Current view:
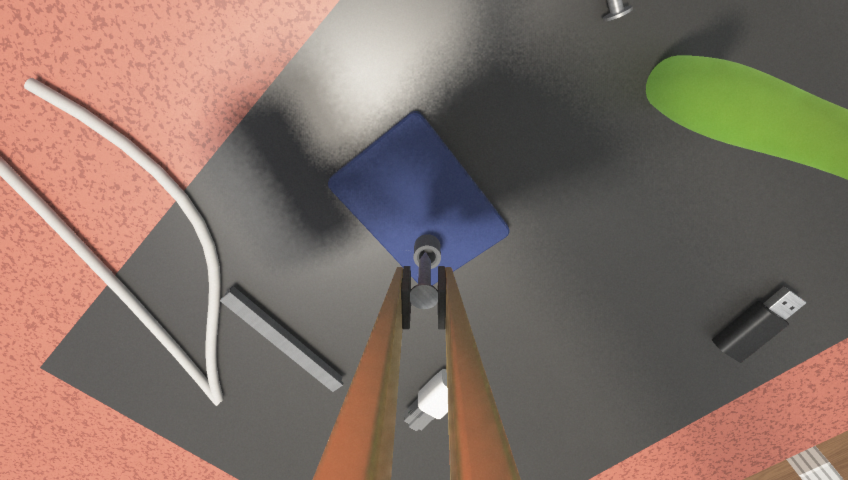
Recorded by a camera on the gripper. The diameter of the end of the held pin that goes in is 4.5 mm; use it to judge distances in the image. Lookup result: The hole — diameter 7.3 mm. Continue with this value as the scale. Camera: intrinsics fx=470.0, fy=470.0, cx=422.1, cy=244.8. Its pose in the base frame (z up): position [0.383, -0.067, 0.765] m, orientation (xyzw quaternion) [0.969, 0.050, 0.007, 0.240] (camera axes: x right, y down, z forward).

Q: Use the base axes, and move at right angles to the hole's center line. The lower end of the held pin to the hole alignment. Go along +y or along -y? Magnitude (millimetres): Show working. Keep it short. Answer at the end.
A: Move right ≈ 0.8 mm, along [0.99, 0.10, 0.00]
Move to the far side ≈ 11.3 mm, along [0.10, -0.99, 0.00]
y: 0.8 × 0.1 + 11.3 × -0.99 = -11.1 mm
Answer: -y, 11.1 mm
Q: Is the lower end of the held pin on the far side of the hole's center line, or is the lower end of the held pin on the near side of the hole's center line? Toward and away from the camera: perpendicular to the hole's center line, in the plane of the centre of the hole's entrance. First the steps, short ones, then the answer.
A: Leading end at (425,252), hole at (427,257)
Gap along the axis ≈ 16.4 mm
Pushed straight in, it lands at (425,233)
Its miss has a component of 24.0 px to the near side
Scale that way ≈ 2.12 px/mm
Offset = 24.0 / 2.12 = 11.3 mm
Answer: Near side
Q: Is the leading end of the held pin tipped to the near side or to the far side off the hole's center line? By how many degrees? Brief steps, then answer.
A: Leading end at (425,252)
20 mm back along its center line: (424,282)
If it were straight, that would be at (425,280)
The difference has a component of 2.0 px to the far side
At about 2.46 px/mm, that's 2.0 / 2.46 = 0.8 mm
Its tail end leans asin(0.8 / 20) = 2° that way, so its leading end points to the near side
Answer: Near side, 2°
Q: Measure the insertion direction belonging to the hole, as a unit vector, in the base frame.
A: [0.00, 0.00, -1.00]
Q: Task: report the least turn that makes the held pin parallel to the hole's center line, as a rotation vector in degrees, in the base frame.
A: [-2, 0, 0]
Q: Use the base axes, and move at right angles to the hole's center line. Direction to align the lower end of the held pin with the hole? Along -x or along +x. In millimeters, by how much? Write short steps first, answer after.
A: Move right ≈ 0.8 mm, along [0.99, 0.10, 0.00]
Move to the far side ≈ 11.3 mm, along [0.10, -0.99, 0.00]
x: 0.8 × 0.99 + 11.3 × 0.1 = 1.9 mm
Answer: +x, 1.9 mm
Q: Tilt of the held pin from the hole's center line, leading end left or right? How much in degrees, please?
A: Right, 1°
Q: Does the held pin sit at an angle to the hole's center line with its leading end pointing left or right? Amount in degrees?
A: Right, 1°
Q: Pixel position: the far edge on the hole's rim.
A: (427,265)
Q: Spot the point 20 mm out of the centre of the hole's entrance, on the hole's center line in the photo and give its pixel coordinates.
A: (427,283)
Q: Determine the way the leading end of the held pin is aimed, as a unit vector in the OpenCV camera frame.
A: [0.02, -0.50, 0.86]
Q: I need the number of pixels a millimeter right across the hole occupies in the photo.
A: 2.4
